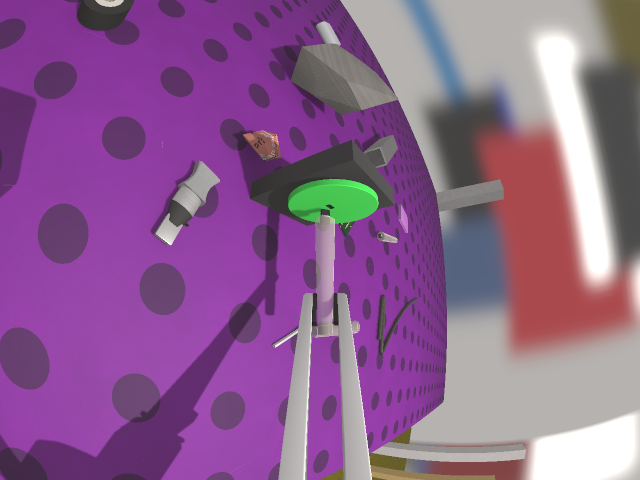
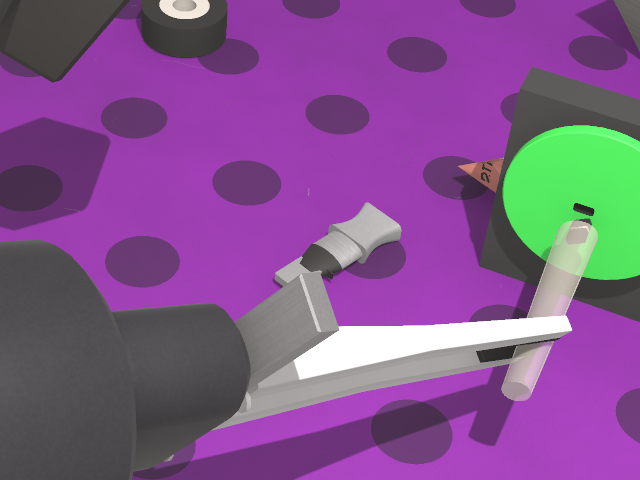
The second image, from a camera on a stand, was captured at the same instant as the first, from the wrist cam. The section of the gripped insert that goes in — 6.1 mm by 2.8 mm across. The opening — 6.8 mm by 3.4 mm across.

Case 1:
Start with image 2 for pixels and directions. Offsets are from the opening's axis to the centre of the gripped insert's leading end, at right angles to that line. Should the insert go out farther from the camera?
No
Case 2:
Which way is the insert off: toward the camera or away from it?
Away from the camera, 4 mm.
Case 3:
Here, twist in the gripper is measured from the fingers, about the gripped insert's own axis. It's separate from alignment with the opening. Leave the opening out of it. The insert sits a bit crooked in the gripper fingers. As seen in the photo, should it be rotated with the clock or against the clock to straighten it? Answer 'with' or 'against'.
against
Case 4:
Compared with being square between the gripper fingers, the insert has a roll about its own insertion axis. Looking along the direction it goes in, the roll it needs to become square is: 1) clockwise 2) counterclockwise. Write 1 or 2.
2
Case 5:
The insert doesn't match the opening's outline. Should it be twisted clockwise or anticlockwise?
clockwise
